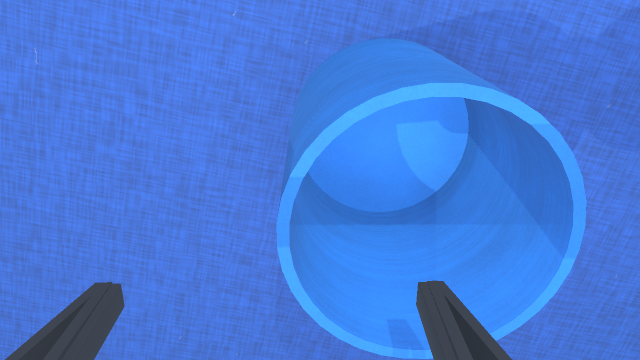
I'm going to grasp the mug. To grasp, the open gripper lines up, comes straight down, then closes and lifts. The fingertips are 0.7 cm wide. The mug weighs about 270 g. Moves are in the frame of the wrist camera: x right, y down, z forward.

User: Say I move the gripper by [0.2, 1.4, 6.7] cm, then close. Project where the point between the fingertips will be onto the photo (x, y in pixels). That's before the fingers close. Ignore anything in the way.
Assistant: [293, 291]

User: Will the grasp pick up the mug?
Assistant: No.

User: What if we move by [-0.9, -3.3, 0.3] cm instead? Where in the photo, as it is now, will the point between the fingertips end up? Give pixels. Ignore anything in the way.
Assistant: [234, 158]
